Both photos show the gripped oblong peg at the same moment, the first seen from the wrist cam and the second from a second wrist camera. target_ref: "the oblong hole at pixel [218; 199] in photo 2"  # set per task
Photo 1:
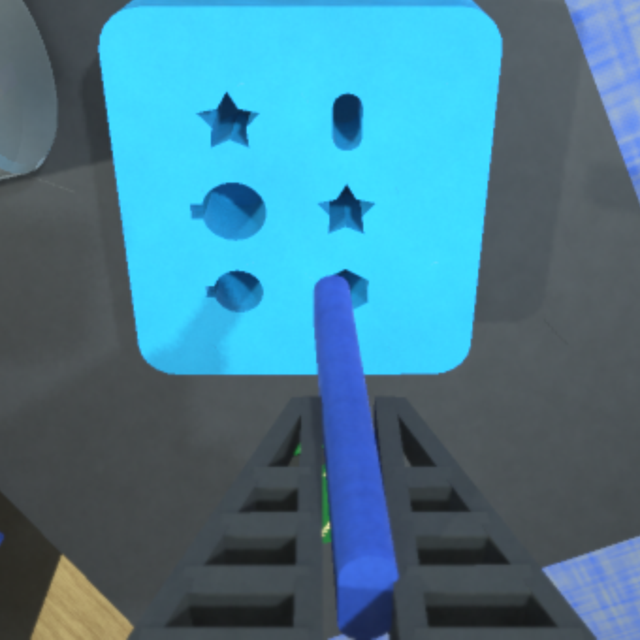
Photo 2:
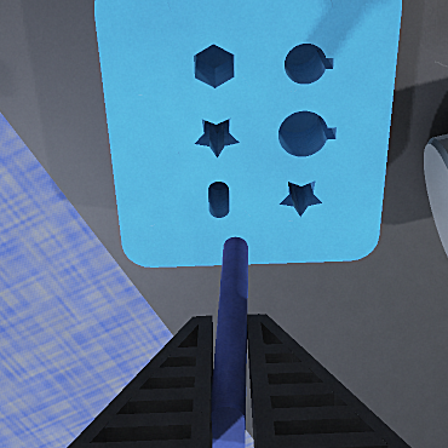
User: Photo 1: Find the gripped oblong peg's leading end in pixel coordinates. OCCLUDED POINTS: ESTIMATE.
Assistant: [331, 308]

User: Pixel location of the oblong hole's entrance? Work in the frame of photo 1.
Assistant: [347, 122]

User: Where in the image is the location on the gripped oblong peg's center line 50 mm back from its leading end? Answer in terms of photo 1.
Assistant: [359, 540]

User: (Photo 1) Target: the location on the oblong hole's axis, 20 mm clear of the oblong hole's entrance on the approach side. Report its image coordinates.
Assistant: [350, 152]

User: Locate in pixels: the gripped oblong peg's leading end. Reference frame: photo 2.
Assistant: [235, 259]

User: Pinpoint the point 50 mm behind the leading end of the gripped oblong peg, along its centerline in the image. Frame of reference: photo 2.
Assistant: [229, 402]

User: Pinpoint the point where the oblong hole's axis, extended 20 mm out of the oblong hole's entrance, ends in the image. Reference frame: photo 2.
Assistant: [219, 229]

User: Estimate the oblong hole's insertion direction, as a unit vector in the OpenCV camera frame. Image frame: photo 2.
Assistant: [-0.04, -0.46, 0.89]

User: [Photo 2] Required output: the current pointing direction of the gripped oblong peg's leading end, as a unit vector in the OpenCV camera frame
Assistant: [0.02, -0.46, 0.89]

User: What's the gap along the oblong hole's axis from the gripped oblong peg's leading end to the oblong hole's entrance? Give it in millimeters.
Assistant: 59.4 mm

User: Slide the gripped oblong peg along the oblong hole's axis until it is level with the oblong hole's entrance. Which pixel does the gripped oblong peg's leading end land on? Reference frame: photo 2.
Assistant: [231, 162]

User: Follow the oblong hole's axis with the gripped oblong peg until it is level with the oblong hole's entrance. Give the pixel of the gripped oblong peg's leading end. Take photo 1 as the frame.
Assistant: [328, 177]

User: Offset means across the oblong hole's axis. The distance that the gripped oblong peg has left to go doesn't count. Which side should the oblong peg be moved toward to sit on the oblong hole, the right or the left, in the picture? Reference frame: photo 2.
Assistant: left

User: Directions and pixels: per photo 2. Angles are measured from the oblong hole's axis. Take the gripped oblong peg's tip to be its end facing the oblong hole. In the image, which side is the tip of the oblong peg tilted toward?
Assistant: Right

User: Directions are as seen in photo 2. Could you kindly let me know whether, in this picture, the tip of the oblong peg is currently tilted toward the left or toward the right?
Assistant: The tip is tilted toward the right.

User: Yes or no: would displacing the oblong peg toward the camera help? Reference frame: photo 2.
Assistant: No

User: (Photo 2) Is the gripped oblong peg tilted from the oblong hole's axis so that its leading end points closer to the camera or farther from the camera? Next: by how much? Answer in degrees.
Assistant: 0 degrees
